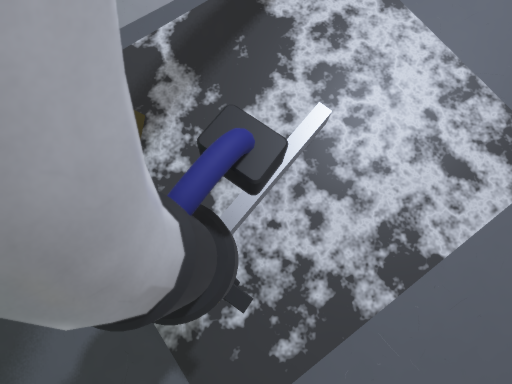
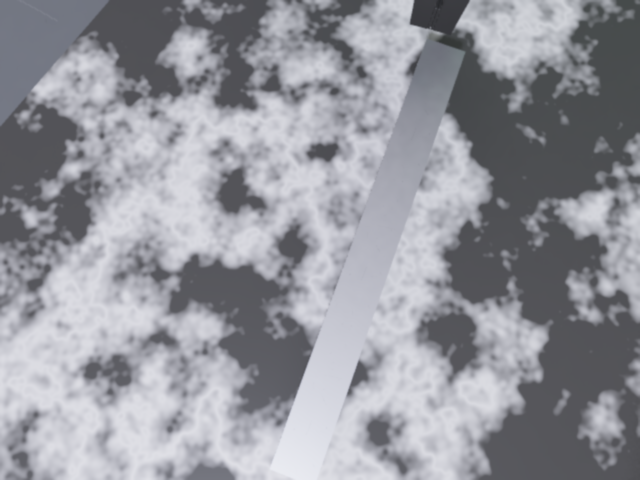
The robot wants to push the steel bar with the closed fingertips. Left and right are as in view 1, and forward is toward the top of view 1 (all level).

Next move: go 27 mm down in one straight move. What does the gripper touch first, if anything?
The table
